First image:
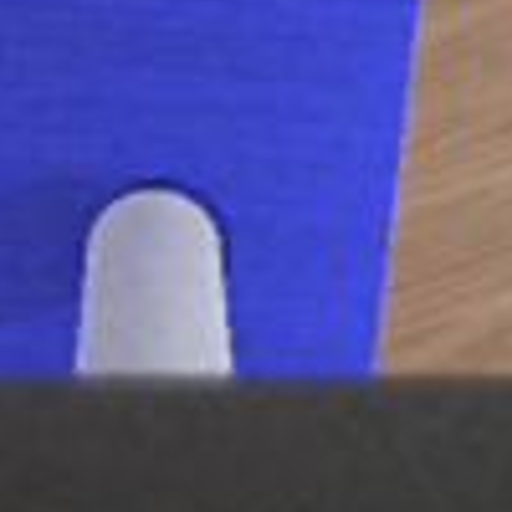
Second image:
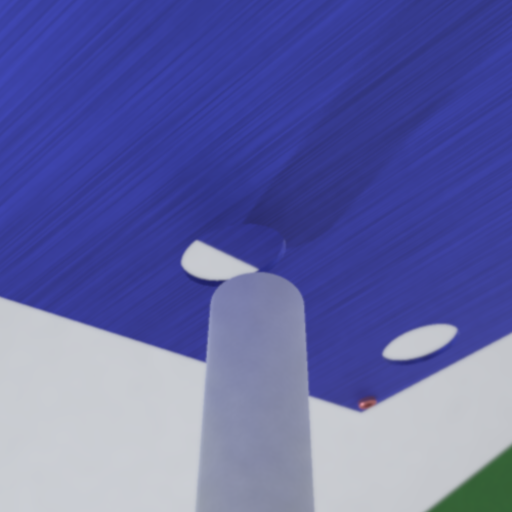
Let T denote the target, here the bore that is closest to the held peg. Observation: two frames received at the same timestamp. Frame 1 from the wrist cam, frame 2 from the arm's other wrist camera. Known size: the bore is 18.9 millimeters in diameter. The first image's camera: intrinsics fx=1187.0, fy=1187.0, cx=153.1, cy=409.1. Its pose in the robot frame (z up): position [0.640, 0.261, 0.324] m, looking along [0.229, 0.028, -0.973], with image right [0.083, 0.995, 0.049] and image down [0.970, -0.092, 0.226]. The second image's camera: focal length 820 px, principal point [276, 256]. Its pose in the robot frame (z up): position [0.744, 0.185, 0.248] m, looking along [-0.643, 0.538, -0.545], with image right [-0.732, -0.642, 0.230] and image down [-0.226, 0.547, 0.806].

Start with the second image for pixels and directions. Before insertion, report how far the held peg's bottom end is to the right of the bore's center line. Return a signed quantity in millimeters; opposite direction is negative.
2.0
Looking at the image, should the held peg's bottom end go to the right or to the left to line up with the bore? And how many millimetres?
left, 2.0 mm
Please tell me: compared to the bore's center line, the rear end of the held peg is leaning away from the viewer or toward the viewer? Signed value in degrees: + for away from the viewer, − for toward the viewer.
-18.0
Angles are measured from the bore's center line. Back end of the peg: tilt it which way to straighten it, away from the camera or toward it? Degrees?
Away from the camera, 18.0°
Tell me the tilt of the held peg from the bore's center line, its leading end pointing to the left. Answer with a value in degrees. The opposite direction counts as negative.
-10.4
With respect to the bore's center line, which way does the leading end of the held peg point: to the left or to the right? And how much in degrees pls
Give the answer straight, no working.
right, 10.4°
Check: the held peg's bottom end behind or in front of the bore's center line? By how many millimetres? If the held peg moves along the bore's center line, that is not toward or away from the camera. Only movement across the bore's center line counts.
behind, 0.3 mm
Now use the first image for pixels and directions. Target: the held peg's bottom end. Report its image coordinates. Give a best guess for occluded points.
[153, 245]
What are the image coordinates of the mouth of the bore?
[160, 250]
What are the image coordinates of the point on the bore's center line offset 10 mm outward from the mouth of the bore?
[164, 258]
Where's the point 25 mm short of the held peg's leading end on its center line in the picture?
[153, 348]
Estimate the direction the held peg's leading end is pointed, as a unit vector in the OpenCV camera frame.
[0.00, -0.55, 0.83]
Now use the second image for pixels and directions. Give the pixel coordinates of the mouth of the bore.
[234, 256]
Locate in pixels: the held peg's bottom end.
[257, 301]
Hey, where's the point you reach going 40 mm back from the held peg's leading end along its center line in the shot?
[255, 503]
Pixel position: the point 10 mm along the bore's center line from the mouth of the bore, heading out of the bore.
[245, 303]
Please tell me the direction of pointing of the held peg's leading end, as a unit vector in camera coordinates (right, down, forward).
[-0.01, -0.64, 0.77]
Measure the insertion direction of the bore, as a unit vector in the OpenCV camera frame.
[-0.23, -0.81, 0.55]
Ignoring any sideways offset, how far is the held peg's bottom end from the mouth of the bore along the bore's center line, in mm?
9.8 mm
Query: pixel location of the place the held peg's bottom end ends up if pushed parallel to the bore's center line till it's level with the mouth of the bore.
[245, 255]
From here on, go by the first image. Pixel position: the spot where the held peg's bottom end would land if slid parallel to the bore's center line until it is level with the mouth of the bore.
[149, 238]
